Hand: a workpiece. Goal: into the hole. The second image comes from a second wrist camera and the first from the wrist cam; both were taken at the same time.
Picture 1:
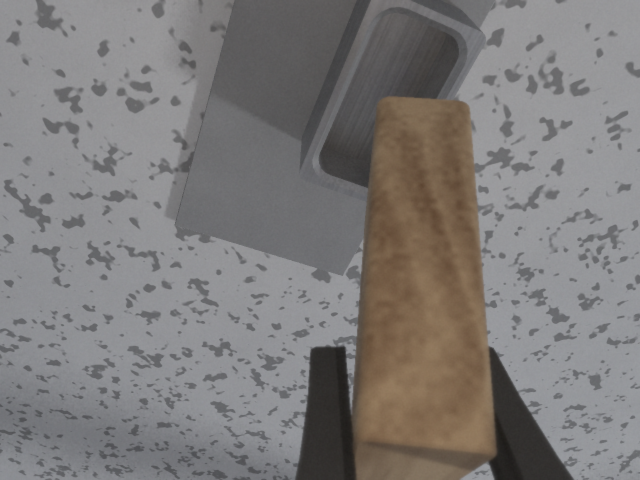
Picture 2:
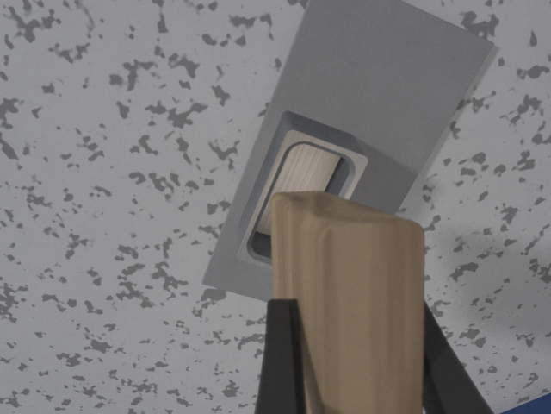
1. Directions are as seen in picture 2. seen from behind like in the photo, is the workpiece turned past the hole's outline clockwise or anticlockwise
anticlockwise
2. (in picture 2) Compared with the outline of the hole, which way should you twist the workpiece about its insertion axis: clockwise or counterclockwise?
Twist it clockwise.
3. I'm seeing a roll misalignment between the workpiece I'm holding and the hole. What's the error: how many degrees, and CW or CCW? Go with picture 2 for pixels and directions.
21° CCW
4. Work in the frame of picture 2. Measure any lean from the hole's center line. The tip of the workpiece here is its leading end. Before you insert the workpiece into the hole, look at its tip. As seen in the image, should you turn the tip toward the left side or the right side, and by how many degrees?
The right side, 9 degrees
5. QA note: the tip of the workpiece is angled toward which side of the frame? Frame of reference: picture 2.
Left
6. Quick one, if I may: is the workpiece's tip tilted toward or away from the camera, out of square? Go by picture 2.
Away
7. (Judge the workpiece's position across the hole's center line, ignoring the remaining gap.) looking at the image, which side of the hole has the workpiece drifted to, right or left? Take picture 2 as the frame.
left
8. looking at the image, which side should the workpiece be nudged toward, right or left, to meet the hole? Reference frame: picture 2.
right
